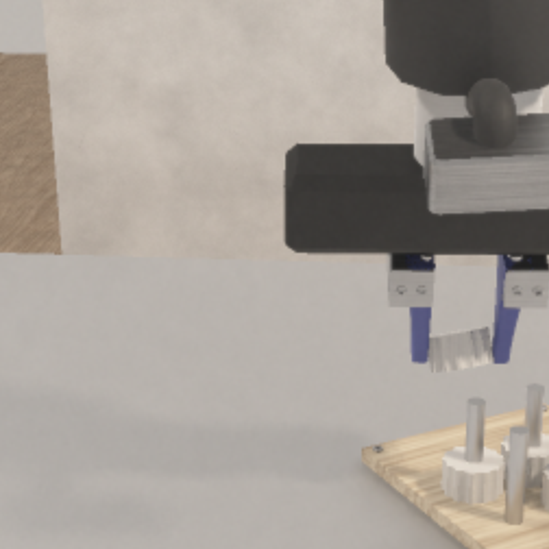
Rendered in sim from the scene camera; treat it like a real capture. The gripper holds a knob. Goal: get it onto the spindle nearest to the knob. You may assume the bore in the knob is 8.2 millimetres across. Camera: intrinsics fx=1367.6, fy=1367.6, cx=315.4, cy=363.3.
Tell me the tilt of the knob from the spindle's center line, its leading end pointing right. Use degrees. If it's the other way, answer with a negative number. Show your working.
Leading end at [462, 366]
10 mm back along its center line: [458, 343]
If it were straight, that would be at [463, 344]
The difference has a component of 5.4 px left
At about 2.43 px/mm, that's 5.4 / 2.43 = 2.2 mm
Its back end leans asin(2.2 / 10) = 13° that way, so its leading end points right
Final answer: 13
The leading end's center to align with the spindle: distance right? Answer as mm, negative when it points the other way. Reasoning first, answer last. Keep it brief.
Leading end at [462, 366], spindle at [476, 401]
Gap along the axis ≈ 16.2 mm
Pushed straight on, it lands at [461, 402]
Its miss has a component of 15.4 px left
Scale that way ≈ 2.39 px/mm
Offset = 15.4 / 2.39 = 6.4 mm
Final answer: 6.4
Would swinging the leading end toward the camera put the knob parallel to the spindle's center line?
No
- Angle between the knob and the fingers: 35 deg
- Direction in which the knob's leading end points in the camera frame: [0.18, 0.98, 0.05]
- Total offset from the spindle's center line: 6.6 mm
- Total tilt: 23 deg
